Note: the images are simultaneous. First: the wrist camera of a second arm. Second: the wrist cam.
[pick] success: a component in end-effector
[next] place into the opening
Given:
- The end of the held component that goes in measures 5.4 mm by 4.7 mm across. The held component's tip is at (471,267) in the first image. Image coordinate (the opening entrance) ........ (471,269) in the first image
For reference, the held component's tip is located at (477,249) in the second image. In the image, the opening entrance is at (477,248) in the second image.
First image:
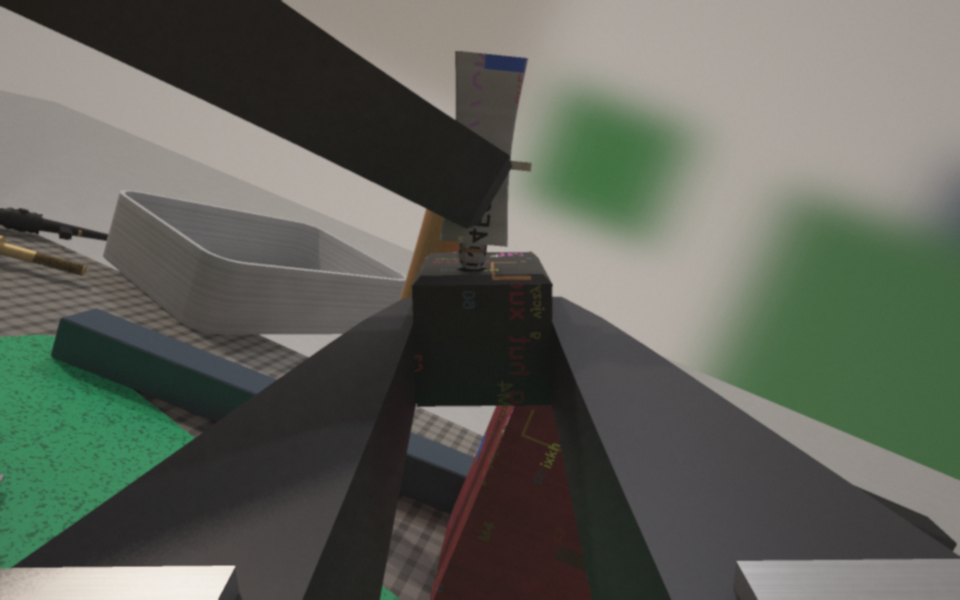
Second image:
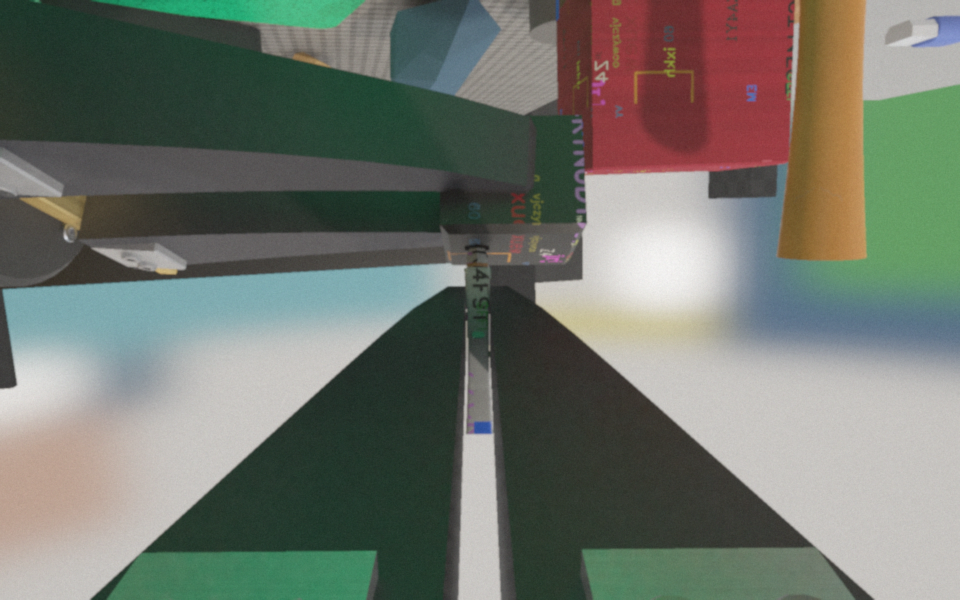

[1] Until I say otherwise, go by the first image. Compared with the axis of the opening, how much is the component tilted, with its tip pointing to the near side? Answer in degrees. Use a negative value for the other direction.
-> 0
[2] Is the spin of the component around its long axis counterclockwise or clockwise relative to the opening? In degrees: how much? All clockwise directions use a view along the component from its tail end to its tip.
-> 0°
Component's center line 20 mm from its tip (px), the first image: (481,163)
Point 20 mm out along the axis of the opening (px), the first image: (470,165)
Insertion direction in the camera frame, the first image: [0.01, 0.97, 0.23]
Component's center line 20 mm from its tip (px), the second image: (478,340)
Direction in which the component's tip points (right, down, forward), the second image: [-0.01, -0.99, 0.12]
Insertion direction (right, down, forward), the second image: [-0.01, -0.97, 0.22]
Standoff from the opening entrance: 0.4 mm
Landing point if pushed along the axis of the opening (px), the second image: (477,248)
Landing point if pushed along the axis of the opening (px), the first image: (471,269)
